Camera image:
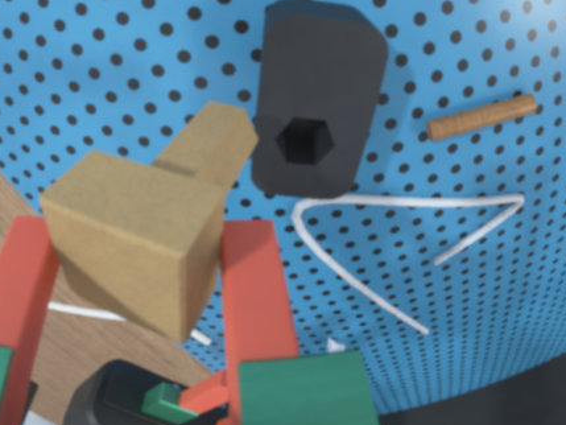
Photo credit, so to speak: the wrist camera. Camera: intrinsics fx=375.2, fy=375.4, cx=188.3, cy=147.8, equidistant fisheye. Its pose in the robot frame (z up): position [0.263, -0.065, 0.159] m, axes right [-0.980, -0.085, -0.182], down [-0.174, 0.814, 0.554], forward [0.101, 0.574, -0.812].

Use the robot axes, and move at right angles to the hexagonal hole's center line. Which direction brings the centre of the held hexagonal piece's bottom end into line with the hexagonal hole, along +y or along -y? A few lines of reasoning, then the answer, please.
Move right ≈ 30.2 mm, along [-0.98, -0.19, 0.00]
Move farther from the camera ≈ 13.5 mm, along [-0.19, 0.98, 0.00]
y: 30.2 × -0.19 + 13.5 × 0.98 = 7.5 mm
So: +y
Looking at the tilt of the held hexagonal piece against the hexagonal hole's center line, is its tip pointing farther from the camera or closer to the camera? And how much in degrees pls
2 deg farther
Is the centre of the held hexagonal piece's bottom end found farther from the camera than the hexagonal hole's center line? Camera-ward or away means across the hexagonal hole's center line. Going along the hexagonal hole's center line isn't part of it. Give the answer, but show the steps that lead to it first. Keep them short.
Tip at (225,130), hexagonal hole at (305,142)
Gap along the axis ≈ 14.2 mm
Pushed straight in, it lands at (229,111)
Its miss has a component of 29.8 px closer to the camera
Scale that way ≈ 2.2 px/mm
Offset = 29.8 / 2.2 = 13.5 mm
So: No
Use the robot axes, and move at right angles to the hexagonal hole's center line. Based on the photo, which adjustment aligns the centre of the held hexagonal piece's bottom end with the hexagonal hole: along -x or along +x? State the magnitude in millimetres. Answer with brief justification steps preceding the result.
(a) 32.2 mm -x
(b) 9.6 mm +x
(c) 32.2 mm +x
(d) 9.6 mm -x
Move right ≈ 30.2 mm, along [-0.98, -0.19, 0.00]
Move farther from the camera ≈ 13.5 mm, along [-0.19, 0.98, 0.00]
x: 30.2 × -0.98 + 13.5 × -0.19 = -32.2 mm
So: a
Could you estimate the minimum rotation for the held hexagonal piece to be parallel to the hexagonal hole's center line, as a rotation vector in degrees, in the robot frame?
[0, -14, 0]
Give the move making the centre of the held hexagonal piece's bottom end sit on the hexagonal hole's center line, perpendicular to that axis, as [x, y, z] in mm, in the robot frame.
[-32.3, 7.5, 0.0]
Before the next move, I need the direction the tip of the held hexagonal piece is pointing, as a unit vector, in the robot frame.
[-0.25, -0.01, -0.97]
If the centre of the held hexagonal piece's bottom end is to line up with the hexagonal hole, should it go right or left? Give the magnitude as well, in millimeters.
30.2 mm right
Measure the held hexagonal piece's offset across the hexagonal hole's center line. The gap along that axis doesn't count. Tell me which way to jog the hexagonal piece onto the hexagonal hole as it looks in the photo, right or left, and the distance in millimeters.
Right, 30.2 millimeters
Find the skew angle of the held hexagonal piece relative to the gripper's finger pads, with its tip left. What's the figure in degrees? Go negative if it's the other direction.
-25
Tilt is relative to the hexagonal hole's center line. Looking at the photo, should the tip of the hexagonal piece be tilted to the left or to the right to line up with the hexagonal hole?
To the left.
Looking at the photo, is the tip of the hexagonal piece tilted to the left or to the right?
To the right.
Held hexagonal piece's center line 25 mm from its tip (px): (197,168)
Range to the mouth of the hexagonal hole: 15.2 cm
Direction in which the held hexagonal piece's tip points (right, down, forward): [0.42, -0.50, 0.76]
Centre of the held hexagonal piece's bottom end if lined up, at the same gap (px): (308,163)
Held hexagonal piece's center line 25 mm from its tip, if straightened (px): (216,173)
